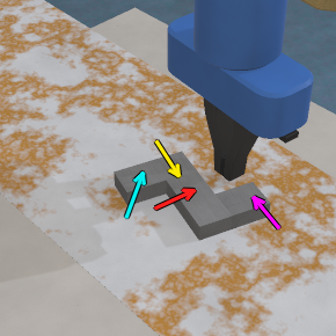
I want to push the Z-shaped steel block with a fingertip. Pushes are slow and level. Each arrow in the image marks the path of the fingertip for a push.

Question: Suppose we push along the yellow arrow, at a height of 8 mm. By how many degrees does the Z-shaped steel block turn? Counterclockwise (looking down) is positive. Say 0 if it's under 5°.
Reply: 0
